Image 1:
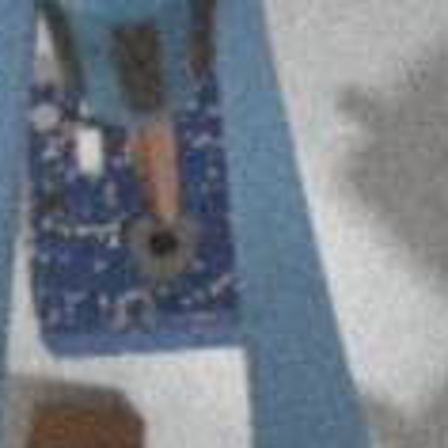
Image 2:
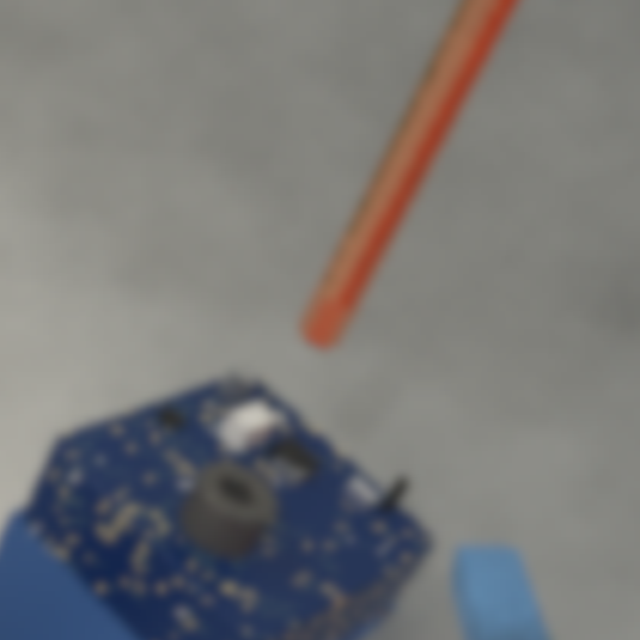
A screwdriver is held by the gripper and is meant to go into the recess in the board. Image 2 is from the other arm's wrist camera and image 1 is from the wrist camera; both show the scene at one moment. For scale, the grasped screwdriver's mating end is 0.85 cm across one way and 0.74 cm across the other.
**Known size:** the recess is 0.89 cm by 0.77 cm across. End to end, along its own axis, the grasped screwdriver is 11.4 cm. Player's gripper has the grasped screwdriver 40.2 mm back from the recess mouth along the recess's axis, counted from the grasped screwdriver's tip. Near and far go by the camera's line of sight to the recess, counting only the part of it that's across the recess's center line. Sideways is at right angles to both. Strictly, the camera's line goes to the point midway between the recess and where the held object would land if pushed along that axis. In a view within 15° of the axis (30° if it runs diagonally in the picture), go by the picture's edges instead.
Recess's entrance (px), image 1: (162, 241)
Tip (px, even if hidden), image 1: (162, 208)
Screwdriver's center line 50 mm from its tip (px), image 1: (148, 124)
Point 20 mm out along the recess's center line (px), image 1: (162, 218)
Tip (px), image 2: (316, 338)
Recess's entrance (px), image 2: (239, 489)
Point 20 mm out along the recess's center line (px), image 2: (282, 416)
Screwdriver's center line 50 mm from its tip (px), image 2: (443, 91)
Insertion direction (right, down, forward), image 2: [-0.38, 0.68, 0.63]
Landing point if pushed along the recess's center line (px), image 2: (227, 494)
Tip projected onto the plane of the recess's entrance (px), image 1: (163, 255)
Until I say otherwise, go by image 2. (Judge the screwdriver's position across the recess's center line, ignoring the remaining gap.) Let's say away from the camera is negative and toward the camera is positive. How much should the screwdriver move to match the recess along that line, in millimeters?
-3.6 mm
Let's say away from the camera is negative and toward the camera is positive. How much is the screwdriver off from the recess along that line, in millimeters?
+3.6 mm
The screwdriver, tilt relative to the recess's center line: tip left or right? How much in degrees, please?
Right, 2°
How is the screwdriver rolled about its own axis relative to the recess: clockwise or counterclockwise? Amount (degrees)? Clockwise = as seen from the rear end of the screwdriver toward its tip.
Hard to tell from this view: somewhere between 9° clockwise and 20° counterclockwise. I'd look again from closer, or from another side.
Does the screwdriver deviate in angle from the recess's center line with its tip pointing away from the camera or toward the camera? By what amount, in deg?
Toward, 1°
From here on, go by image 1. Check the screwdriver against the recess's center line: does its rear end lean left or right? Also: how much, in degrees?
Left, 3°
